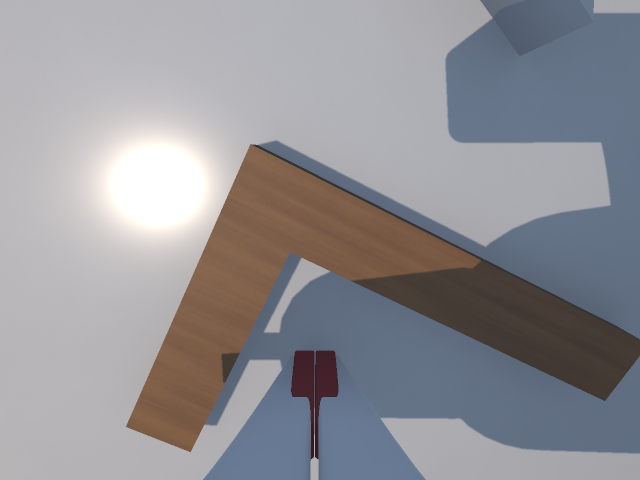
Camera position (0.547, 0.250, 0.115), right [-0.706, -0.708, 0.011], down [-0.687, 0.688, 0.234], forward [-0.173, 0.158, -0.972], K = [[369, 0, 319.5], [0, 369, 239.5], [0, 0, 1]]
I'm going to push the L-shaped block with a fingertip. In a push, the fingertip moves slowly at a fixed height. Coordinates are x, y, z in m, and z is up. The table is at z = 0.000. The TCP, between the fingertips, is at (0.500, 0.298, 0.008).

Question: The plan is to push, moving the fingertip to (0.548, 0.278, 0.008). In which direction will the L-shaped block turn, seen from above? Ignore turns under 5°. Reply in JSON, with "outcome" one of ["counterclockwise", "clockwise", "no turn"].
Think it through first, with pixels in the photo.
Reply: The push goes from (314, 364) to (248, 219).
In the photo, it goes mostly up.
The center of mass is at (352, 298).
The push's line passes left of the center of mass.
Pushing up, left of the center of mass, turns it clockwise.
Answer: {"outcome": "clockwise"}
